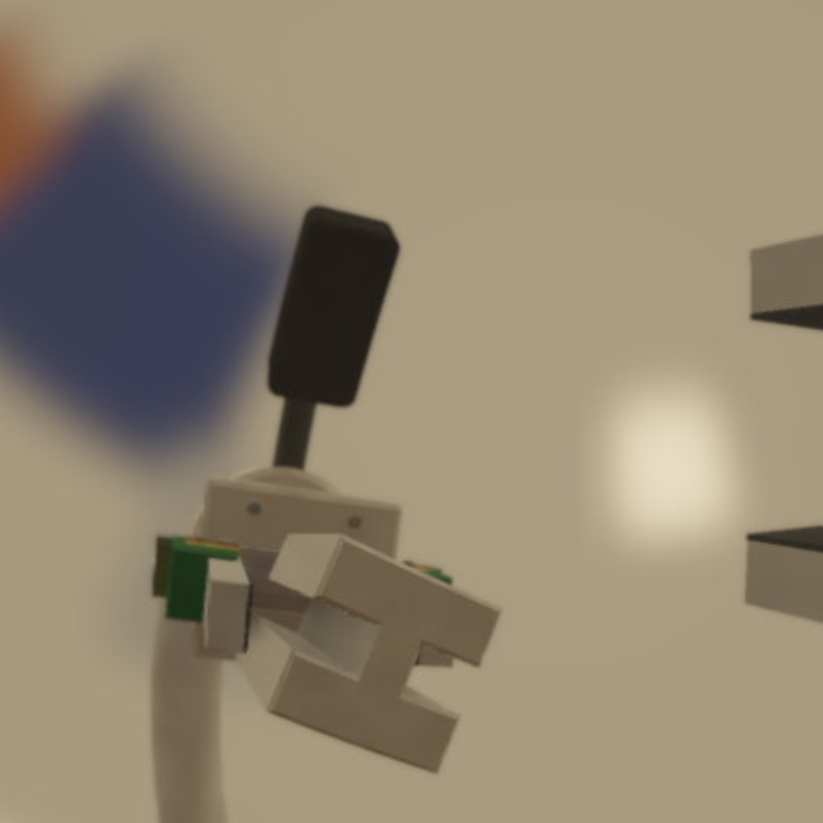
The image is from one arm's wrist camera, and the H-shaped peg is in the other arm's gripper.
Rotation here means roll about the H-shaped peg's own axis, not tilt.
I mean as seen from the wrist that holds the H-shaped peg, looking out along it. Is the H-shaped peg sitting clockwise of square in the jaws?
no
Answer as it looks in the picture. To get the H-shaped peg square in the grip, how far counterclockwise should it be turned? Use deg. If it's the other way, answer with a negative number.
+19
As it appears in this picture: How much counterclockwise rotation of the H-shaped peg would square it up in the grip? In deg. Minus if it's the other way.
+19
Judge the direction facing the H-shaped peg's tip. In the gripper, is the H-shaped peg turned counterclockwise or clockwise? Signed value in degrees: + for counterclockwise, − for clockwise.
-19
